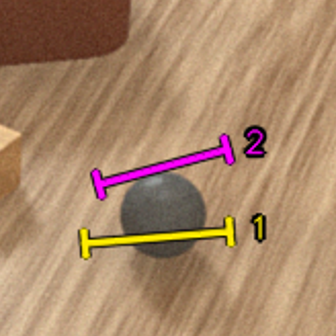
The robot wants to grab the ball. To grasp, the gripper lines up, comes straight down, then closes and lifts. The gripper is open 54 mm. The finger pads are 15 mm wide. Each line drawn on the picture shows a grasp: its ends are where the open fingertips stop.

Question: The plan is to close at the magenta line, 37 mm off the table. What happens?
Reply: The fingers miss it, and close on air.
